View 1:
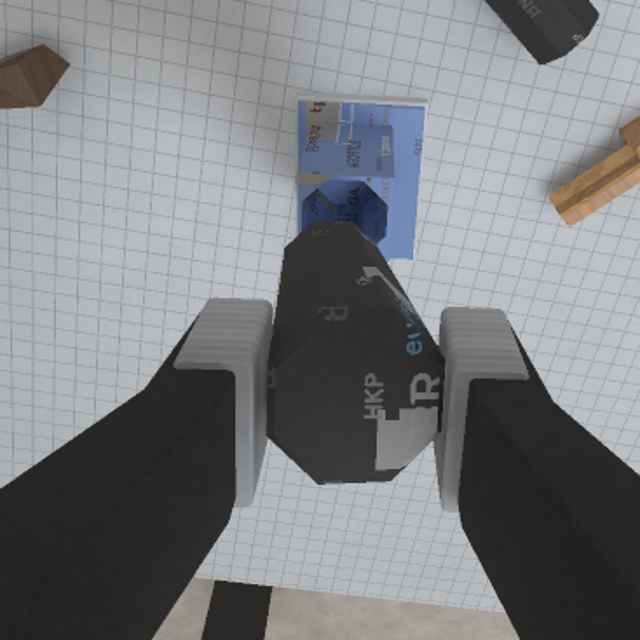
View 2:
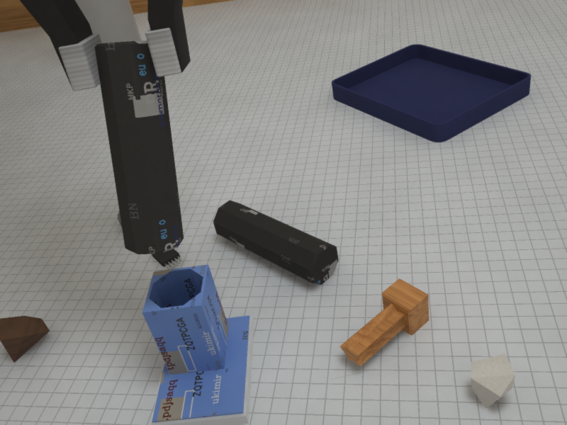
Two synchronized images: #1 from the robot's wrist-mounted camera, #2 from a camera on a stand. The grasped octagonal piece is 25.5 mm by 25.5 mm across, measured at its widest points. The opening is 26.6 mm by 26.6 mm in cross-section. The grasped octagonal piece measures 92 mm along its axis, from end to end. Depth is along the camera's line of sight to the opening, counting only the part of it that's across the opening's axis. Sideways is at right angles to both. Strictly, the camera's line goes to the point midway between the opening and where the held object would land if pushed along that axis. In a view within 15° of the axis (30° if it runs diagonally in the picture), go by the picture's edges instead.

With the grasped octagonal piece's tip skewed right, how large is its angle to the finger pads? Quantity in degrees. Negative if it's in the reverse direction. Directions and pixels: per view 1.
-6

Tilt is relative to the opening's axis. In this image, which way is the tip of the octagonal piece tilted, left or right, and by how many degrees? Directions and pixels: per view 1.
Left, 4 degrees

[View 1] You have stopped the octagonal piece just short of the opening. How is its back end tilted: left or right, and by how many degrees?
Right, 4°

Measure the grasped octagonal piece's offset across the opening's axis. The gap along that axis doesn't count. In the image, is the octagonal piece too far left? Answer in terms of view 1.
Yes

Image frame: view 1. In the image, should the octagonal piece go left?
No

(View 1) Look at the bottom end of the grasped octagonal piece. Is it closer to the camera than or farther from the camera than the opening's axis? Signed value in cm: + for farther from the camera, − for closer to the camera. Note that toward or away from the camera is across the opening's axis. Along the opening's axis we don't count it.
0.03

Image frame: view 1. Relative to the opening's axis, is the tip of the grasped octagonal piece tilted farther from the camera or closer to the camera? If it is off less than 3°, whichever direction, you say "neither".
Farther

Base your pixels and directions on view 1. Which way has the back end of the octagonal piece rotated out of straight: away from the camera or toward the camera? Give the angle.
Toward the camera, 20°
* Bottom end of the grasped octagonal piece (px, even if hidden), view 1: (331, 266)
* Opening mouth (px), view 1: (344, 218)
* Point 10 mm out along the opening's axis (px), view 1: (342, 234)
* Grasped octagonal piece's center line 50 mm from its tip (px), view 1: (341, 317)
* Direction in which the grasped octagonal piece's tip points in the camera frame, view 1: [-0.15, -0.08, 0.99]
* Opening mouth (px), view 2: (176, 287)
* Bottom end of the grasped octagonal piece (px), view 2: (155, 245)
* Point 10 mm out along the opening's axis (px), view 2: (170, 273)
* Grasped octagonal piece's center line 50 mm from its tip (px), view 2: (141, 140)
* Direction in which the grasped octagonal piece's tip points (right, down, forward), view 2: [0.06, 0.96, 0.28]
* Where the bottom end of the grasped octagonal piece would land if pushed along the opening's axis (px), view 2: (172, 288)
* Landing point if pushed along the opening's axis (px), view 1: (337, 219)
